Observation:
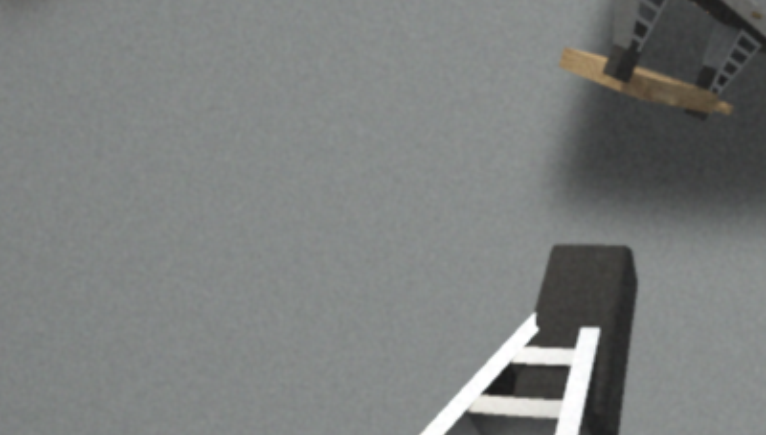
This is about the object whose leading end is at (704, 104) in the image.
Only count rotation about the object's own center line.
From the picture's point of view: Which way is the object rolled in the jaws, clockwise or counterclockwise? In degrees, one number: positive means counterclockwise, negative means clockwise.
9
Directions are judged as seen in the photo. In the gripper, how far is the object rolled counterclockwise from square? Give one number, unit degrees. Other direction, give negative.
9
